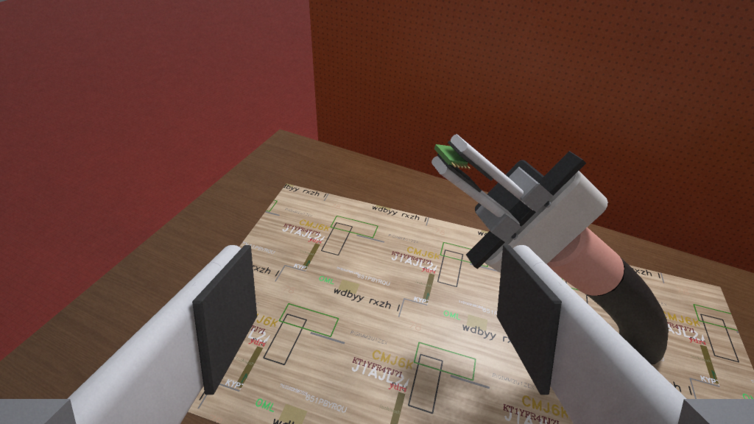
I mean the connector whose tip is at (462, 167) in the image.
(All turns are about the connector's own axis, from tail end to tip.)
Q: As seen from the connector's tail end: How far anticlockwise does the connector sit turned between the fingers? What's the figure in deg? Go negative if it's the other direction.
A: -27
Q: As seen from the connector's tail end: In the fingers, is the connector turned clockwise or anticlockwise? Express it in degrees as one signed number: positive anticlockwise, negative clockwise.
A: -27
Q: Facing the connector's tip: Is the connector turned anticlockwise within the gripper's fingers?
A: yes
